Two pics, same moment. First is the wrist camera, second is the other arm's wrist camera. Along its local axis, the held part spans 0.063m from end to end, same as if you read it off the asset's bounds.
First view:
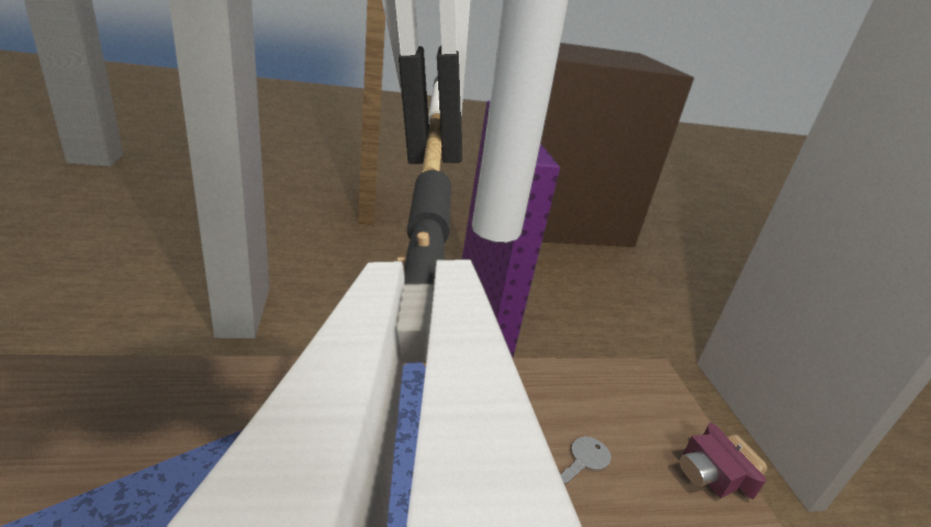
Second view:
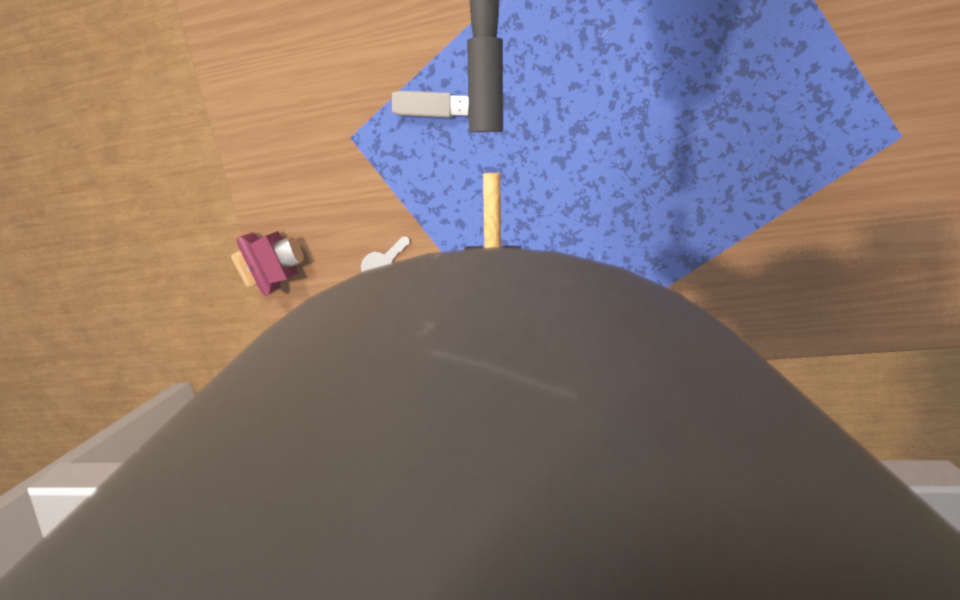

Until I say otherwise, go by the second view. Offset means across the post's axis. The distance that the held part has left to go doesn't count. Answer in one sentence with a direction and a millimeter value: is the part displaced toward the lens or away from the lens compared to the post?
It is displaced 2 mm toward the lens.
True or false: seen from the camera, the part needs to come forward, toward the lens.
False
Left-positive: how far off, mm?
2 mm
